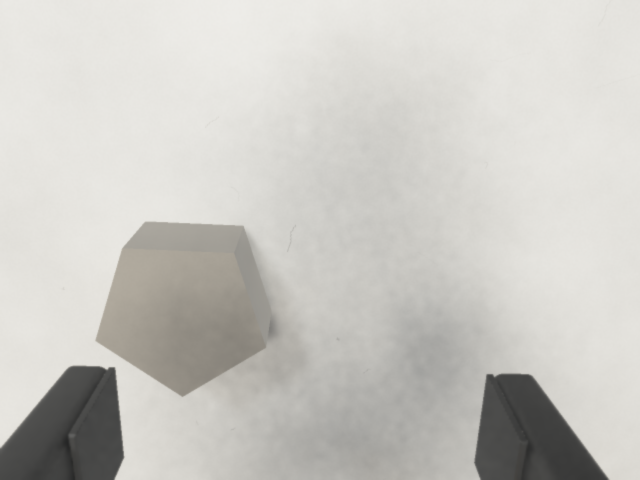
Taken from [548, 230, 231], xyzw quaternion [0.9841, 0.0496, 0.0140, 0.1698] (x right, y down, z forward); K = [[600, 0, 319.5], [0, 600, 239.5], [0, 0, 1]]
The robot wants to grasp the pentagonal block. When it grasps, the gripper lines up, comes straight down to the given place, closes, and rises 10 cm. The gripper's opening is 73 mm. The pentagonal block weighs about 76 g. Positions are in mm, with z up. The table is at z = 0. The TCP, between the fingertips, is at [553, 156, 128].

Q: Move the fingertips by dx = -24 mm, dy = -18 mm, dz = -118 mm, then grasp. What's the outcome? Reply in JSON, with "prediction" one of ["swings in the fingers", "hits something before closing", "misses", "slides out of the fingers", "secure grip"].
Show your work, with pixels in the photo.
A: Open fingertips: [150, 264] and [334, 268]
Their height above the table: 10 mm
Way in: a finger hits the pentagonal block at [137, 312].
Answer: {"prediction": "hits something before closing"}
